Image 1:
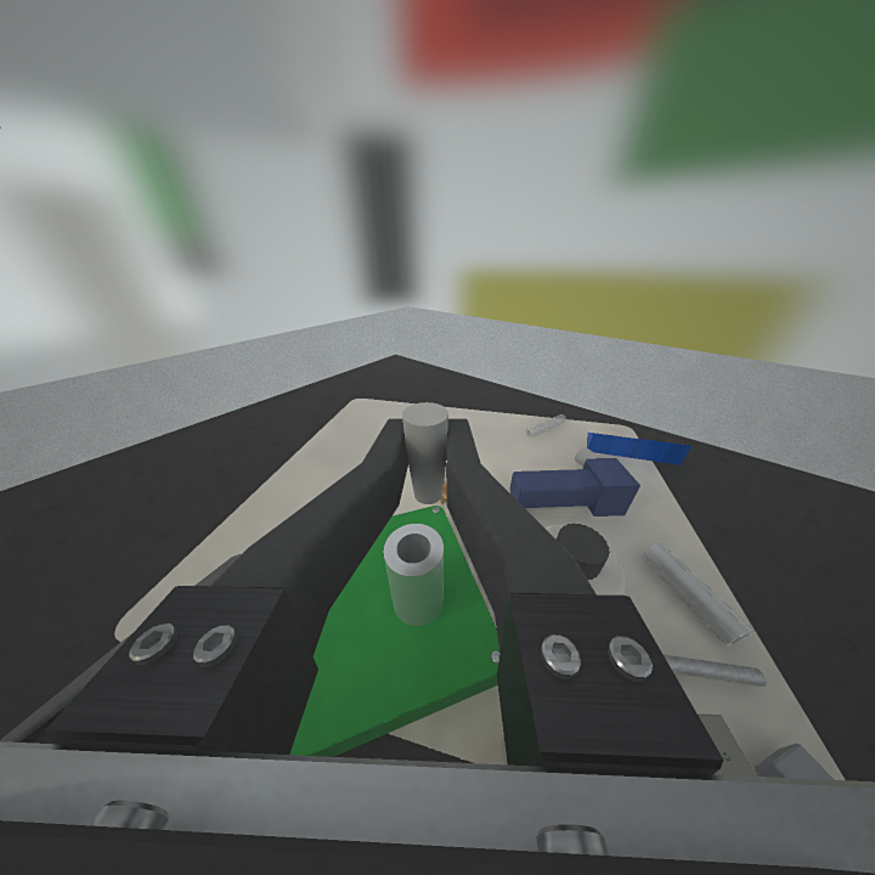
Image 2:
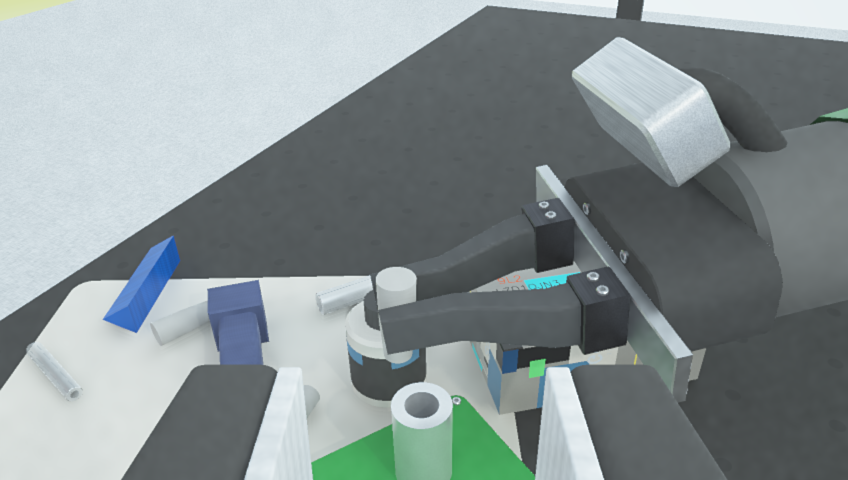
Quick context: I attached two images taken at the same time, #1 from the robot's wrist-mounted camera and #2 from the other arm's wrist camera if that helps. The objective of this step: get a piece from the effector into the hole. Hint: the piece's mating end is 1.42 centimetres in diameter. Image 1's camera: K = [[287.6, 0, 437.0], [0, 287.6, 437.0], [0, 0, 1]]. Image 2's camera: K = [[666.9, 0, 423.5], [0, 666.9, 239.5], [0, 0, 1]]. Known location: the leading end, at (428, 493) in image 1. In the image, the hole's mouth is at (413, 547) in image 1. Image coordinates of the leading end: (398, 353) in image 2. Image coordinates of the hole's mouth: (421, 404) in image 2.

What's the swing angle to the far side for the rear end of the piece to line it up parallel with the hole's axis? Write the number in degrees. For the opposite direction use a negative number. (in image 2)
-0.1
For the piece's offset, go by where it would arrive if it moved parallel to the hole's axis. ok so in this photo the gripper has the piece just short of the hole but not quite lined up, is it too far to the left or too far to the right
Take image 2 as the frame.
too far to the left
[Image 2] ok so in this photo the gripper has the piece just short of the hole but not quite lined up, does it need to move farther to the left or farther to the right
farther to the right
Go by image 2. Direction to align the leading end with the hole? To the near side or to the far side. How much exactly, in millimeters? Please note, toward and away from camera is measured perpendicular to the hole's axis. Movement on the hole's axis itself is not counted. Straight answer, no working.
5.3 mm to the near side
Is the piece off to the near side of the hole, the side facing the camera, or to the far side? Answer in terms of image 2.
far
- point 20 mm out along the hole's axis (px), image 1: (410, 516)
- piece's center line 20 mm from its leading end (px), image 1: (427, 454)
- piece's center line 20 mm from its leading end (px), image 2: (397, 314)
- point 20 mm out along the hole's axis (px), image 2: (420, 369)
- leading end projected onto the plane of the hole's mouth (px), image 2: (400, 396)
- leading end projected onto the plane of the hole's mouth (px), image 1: (429, 532)
